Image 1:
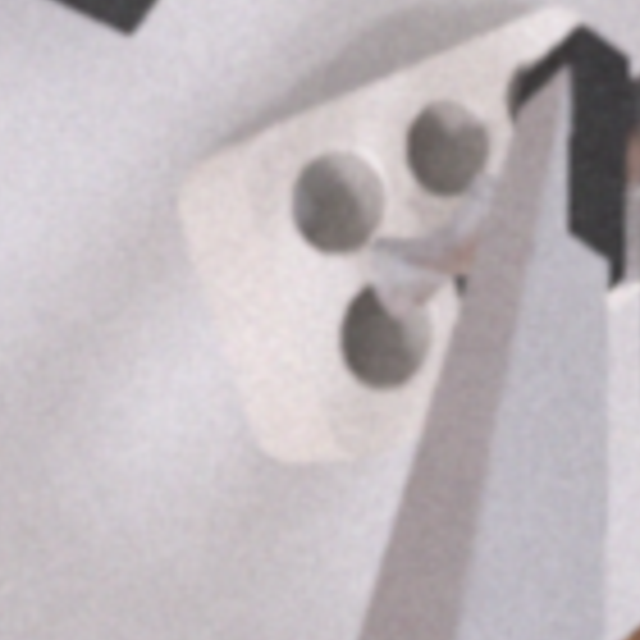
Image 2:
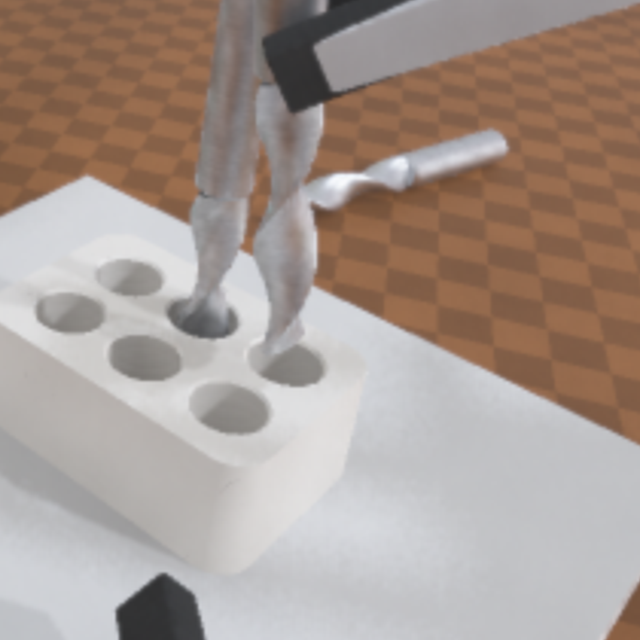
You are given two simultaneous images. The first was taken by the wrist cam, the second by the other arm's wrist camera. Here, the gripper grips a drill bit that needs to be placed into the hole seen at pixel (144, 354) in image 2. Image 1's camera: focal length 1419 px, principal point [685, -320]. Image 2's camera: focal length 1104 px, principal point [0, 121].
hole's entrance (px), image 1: [450, 147]
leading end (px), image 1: [389, 278]
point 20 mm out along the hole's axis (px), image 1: [513, 125]
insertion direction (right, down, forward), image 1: [-0.60, 0.40, 0.69]
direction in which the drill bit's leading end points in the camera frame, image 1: [-0.60, 0.53, 0.61]
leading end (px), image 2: [282, 339]
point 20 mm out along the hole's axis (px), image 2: [155, 272]
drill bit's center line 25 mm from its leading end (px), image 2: [285, 233]
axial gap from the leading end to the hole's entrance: 11 mm
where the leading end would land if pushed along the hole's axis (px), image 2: [273, 383]
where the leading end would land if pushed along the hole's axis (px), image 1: [356, 286]
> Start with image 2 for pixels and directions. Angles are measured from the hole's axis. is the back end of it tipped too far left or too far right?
left
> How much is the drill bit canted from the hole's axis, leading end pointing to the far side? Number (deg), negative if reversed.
4.4
